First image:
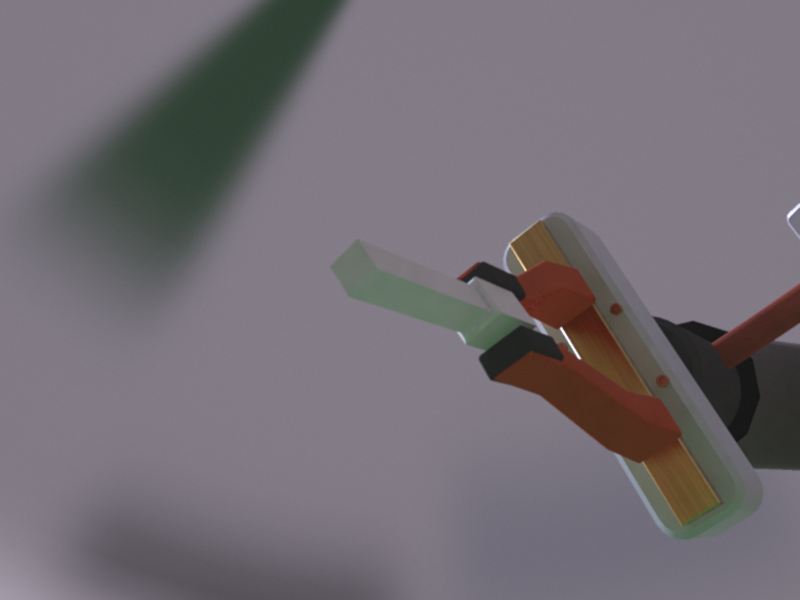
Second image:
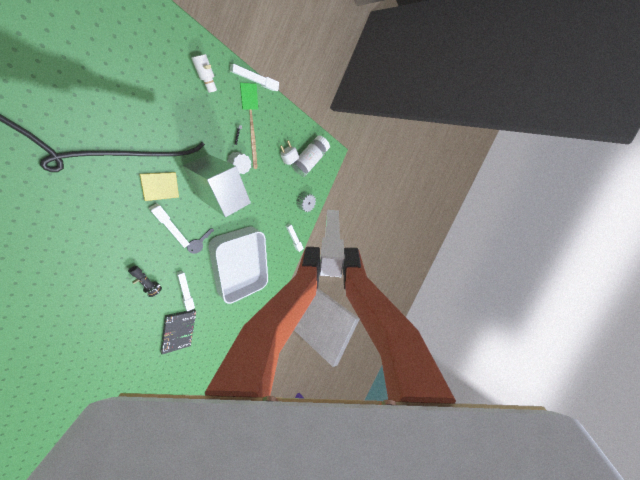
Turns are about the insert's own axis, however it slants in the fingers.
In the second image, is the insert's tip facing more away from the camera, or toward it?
away
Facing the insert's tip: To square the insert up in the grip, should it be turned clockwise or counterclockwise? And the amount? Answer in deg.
clockwise, 6°
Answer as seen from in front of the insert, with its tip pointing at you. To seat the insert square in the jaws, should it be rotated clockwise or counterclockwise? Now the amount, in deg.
clockwise, 6°
